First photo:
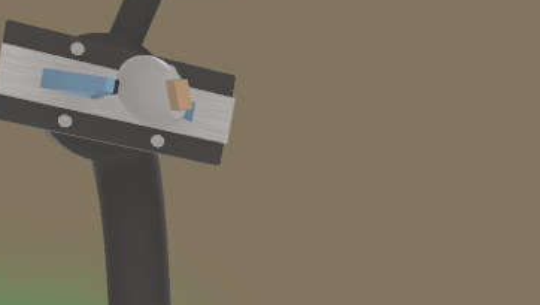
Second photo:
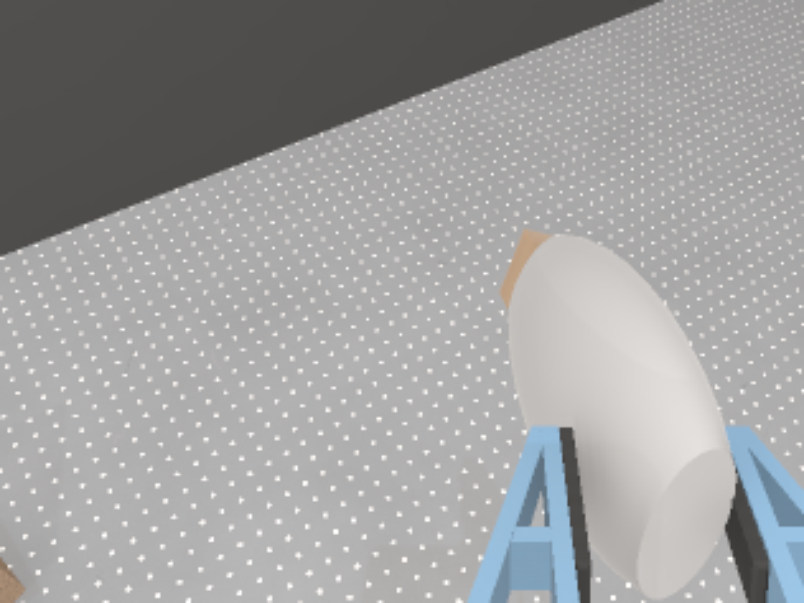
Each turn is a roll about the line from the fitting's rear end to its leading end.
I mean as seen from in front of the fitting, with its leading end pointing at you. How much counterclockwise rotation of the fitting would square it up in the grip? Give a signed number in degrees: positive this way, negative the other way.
-21

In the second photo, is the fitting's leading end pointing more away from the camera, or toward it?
Away

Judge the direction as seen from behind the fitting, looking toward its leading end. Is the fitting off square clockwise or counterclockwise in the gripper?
Clockwise
